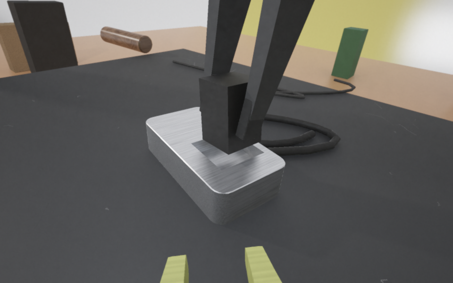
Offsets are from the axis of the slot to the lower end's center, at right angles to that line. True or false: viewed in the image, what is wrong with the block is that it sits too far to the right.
True
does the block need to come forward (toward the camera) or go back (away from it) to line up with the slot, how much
forward, 1.9 mm
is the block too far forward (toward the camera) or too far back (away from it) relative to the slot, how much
too far back, 1.9 mm
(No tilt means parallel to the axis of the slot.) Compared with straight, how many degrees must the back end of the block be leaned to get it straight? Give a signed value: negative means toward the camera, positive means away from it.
-5°
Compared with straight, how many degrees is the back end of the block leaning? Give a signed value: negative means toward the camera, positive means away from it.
+5°
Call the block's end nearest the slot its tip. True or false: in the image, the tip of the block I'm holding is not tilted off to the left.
True
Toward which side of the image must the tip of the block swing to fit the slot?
Left
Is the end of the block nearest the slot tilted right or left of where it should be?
right
